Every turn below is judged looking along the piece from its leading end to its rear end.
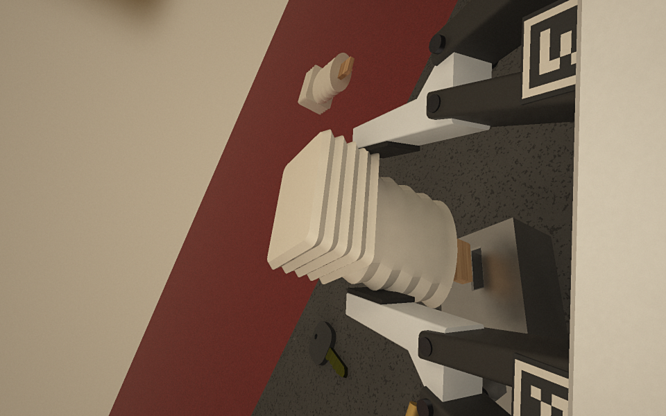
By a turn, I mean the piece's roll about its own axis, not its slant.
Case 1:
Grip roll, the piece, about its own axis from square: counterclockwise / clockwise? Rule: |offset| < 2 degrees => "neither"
clockwise
